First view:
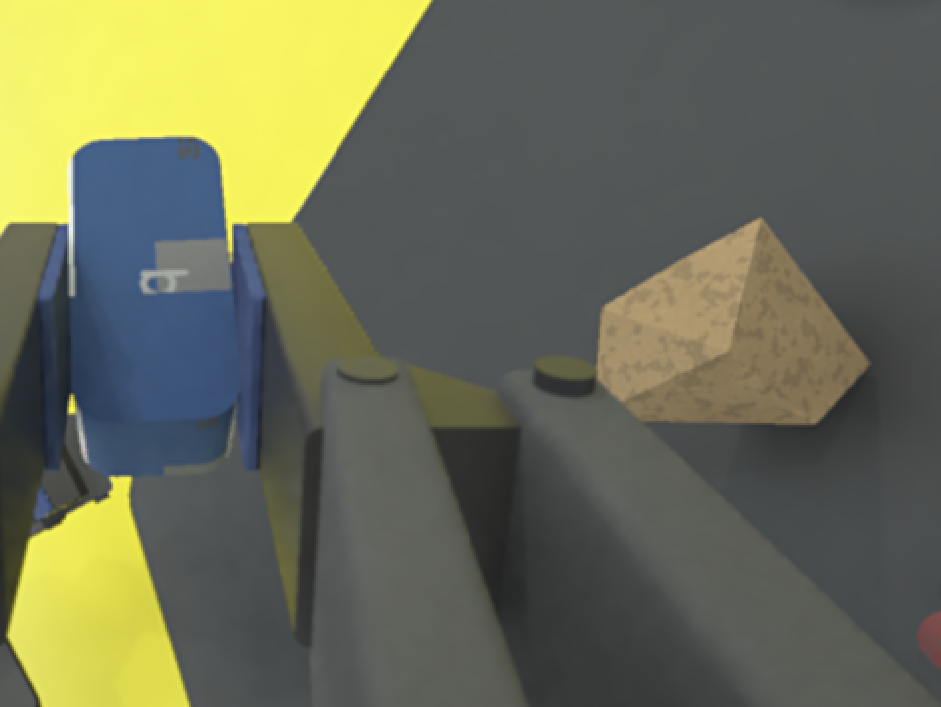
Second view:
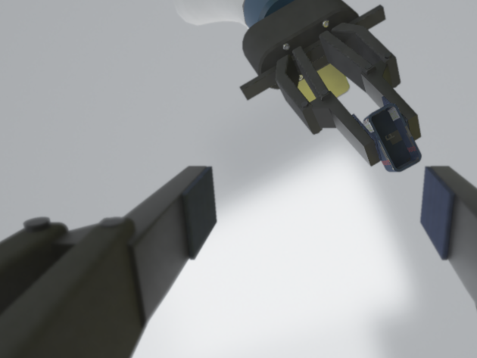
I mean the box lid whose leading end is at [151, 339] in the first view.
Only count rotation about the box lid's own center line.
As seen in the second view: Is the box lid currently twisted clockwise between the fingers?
Yes
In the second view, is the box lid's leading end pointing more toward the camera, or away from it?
Toward
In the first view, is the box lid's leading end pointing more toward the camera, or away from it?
Away
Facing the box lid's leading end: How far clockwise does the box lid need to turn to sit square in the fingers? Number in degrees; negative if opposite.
-3
